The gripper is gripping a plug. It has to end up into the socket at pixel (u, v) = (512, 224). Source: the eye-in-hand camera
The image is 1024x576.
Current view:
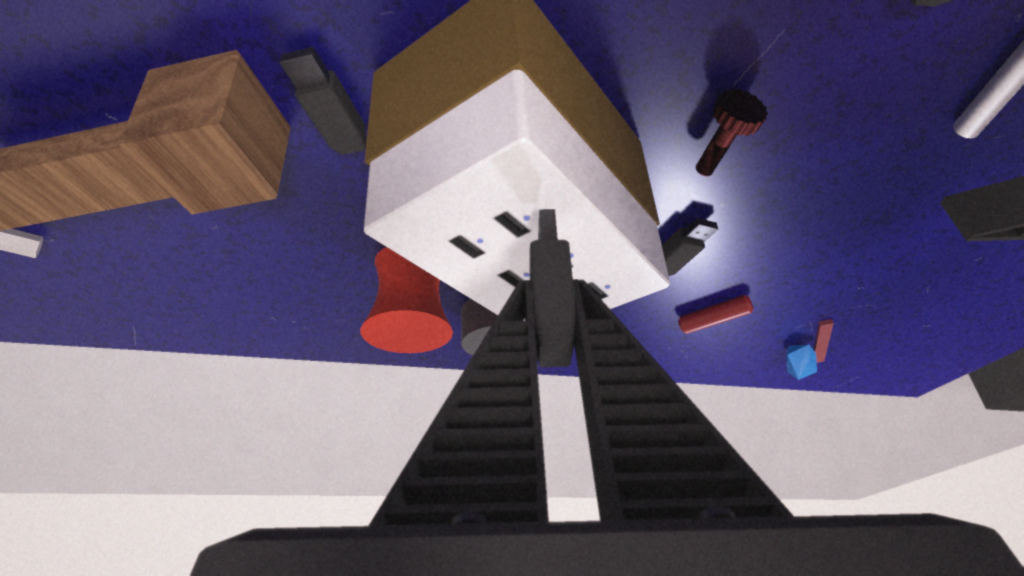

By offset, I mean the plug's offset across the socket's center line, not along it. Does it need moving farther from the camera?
Yes.

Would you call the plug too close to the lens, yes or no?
Yes

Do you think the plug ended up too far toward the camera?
Yes

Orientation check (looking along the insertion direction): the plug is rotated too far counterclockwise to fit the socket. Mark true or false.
False

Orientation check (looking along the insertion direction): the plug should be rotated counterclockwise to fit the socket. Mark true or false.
True

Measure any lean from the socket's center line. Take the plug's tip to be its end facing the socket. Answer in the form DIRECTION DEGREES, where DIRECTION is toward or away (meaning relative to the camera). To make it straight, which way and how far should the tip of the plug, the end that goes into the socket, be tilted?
toward 5

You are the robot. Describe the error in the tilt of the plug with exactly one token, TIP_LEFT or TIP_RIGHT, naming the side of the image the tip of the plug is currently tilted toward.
TIP_RIGHT

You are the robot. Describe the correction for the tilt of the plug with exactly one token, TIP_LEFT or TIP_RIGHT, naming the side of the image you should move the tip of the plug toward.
TIP_LEFT

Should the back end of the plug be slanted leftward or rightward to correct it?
It should be slanted rightward.

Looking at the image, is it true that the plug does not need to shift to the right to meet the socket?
Yes

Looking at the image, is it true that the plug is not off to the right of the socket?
No
